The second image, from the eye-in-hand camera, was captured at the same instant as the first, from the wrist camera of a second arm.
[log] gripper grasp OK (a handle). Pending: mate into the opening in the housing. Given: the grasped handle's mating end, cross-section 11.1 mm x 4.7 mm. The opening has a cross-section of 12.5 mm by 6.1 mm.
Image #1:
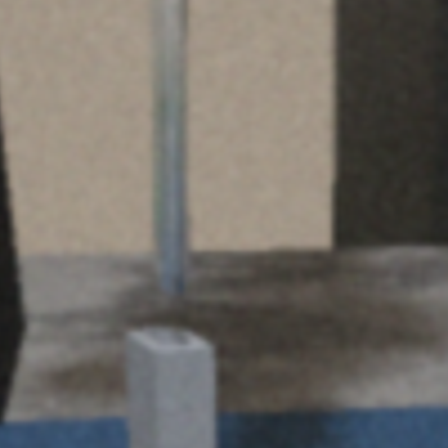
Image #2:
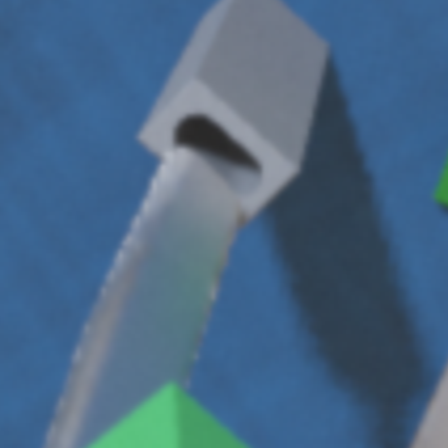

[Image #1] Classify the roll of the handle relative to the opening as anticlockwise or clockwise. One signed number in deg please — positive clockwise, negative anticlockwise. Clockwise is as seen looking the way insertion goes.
5
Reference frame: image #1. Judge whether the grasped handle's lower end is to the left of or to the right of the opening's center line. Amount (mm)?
right, 0.6 mm
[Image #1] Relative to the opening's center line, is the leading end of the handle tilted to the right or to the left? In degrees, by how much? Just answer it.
0°
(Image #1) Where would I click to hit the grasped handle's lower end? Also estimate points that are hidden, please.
[171, 289]
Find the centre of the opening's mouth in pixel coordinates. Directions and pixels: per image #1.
[169, 338]
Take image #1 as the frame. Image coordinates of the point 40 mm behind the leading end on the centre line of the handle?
[168, 56]
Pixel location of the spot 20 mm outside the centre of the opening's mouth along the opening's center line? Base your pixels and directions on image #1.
[167, 224]
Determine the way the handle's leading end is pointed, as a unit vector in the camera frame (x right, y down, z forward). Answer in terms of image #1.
[0.01, 0.97, 0.23]
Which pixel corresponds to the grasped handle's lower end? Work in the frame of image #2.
[206, 178]
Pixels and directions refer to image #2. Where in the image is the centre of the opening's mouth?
[217, 155]
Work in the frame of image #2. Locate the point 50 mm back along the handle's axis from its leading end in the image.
[145, 333]
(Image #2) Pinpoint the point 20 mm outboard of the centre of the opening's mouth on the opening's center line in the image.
[198, 205]
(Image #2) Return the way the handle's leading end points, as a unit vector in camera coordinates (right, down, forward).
[0.17, -0.36, 0.92]
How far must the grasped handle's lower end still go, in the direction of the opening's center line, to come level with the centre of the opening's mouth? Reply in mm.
8.6 mm
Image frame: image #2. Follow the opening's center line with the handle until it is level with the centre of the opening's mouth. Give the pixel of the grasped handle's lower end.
[214, 158]
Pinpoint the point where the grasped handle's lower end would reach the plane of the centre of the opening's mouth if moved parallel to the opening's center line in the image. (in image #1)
[172, 337]
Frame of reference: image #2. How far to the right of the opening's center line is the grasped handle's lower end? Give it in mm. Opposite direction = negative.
-0.3
